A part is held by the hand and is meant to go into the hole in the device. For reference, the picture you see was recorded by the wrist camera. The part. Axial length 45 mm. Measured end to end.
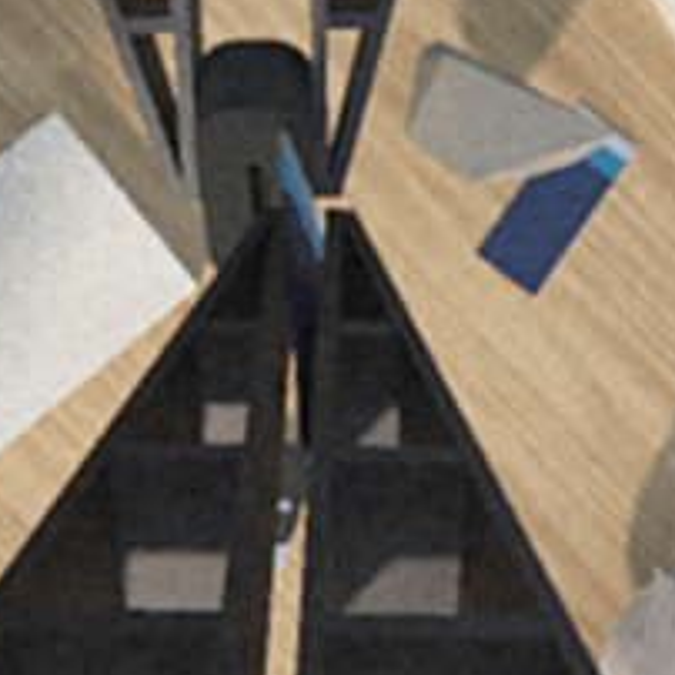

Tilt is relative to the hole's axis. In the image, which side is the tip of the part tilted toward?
Left

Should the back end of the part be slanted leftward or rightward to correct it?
It should be slanted leftward.

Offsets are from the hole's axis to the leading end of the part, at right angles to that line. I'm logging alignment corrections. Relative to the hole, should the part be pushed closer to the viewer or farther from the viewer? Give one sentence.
It should be pushed farther from the viewer.

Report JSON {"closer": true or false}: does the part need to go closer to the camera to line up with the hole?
{"closer": false}

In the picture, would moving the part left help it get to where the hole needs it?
Yes

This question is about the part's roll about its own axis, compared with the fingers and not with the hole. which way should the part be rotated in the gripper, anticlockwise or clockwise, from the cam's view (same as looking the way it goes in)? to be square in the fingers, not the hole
clockwise

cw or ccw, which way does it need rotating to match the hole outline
cw
